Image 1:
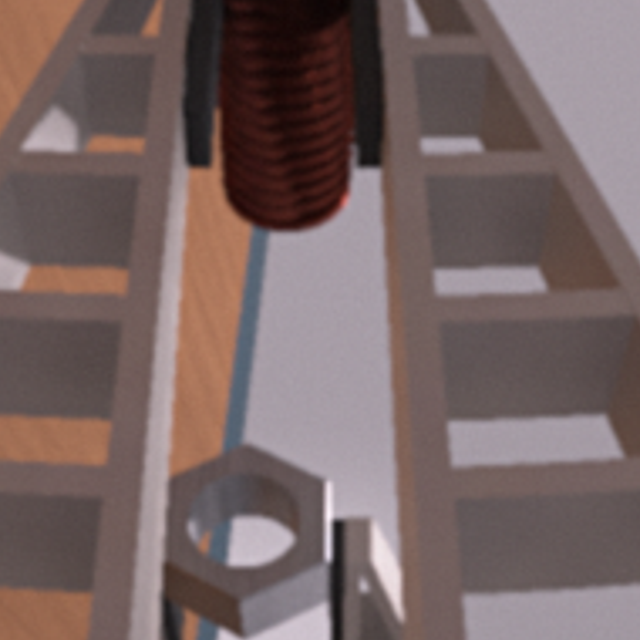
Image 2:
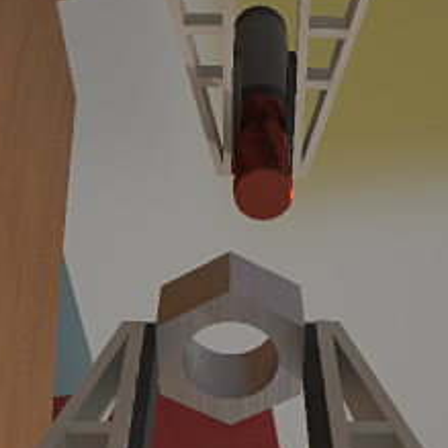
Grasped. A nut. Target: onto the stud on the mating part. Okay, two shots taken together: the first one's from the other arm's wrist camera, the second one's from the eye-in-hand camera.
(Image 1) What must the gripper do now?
Shift the nut 5 mm right and 6 mm away from the camera. Then slide it straight on.
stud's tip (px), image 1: (286, 188)
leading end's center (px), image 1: (244, 519)
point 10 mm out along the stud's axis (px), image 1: (287, 259)
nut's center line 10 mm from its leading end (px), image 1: (248, 559)
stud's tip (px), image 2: (263, 195)
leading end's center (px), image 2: (230, 318)
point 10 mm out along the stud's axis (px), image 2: (263, 219)
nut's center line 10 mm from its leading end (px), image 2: (230, 361)
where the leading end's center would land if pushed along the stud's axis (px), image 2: (237, 167)
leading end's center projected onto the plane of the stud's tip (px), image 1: (228, 236)
